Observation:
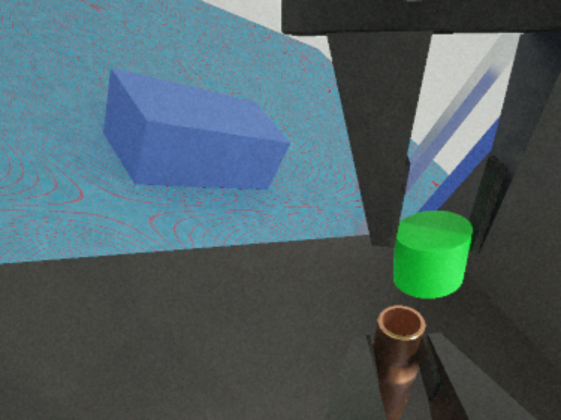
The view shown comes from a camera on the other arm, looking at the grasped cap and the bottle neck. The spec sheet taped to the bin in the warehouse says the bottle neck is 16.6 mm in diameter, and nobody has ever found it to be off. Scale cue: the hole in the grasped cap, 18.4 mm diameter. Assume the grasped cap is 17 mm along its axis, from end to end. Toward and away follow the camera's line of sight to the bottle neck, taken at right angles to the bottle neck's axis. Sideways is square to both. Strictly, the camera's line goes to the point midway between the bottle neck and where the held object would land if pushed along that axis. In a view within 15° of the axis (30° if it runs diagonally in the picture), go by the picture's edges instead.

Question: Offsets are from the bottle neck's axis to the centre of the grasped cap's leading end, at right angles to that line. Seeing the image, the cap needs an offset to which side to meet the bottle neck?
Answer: The left
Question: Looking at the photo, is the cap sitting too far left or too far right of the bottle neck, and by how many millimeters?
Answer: Too far right, 4 mm
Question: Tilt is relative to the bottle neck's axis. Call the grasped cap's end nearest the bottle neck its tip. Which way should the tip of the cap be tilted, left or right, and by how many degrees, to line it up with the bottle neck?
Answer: Left, 8 degrees
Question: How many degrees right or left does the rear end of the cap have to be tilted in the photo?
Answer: 8° right.
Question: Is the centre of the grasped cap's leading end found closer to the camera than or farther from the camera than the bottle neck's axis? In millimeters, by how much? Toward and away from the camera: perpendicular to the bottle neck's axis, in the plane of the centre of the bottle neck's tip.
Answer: farther, 4 mm
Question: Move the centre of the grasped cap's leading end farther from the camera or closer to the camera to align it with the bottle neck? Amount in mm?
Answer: closer, 4 mm
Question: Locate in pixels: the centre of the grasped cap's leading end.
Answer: (426, 276)
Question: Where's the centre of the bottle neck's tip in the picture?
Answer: (401, 321)
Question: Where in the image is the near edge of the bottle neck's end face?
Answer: (396, 338)
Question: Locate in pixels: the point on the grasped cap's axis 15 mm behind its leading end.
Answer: (431, 237)
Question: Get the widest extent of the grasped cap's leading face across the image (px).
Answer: 69 px
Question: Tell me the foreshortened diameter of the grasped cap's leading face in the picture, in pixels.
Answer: 42 px
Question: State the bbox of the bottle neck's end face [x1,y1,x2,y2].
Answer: [378, 305, 425, 339]
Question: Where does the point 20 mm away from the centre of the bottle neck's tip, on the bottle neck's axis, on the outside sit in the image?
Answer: (413, 279)
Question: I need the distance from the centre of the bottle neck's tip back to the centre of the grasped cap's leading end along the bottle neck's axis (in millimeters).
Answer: 19 mm
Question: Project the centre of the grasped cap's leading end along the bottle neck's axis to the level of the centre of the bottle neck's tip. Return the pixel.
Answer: (414, 316)
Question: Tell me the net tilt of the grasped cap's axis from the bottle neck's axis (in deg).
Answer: 8 degrees
